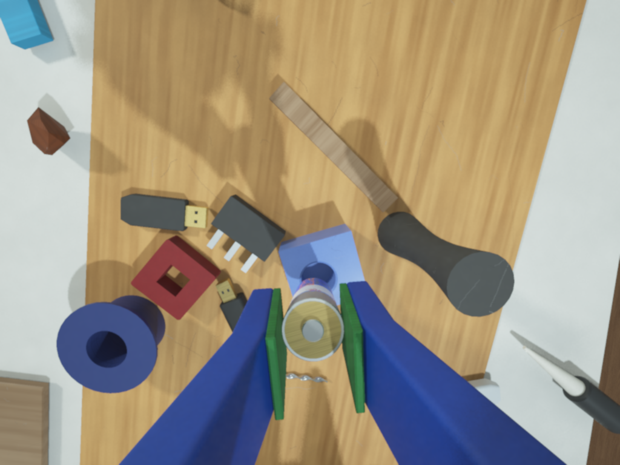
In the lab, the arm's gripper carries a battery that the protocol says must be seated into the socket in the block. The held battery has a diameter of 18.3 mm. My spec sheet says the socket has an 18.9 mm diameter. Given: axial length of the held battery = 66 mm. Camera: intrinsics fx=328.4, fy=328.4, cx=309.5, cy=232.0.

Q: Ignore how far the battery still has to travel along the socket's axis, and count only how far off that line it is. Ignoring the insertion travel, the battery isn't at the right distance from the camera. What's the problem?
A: It's too far from the camera.

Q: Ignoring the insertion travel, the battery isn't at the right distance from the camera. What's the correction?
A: Bring it closer to the camera.

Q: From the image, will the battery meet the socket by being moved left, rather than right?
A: No

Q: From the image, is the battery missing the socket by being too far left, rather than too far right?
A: Yes

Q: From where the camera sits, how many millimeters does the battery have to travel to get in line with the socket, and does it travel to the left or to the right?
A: 3.5 mm, to the right

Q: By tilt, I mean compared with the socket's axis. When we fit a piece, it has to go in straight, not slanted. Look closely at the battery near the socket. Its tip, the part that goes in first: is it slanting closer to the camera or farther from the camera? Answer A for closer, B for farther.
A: B

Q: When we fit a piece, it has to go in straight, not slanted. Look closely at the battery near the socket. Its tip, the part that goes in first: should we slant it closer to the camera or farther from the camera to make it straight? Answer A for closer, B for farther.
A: A

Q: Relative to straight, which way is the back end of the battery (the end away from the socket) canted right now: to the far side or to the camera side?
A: Camera side
